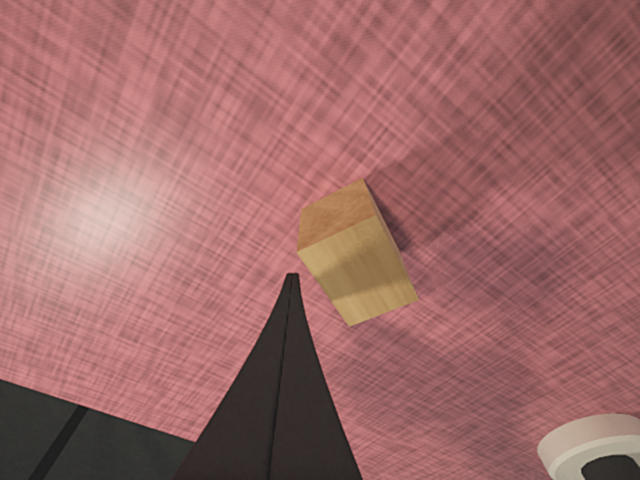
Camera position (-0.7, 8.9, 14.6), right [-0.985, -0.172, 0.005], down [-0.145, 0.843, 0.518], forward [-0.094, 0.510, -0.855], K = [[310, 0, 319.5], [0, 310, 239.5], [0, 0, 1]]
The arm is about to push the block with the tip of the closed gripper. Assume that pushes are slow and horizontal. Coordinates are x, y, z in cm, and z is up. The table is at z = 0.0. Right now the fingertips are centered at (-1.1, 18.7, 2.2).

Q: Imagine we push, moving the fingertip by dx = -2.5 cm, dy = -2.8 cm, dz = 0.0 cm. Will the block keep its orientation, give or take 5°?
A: No

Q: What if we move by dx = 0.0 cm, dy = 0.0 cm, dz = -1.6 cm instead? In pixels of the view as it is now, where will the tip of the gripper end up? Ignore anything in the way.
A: (294, 259)

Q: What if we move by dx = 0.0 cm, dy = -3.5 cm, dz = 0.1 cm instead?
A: (302, 217)
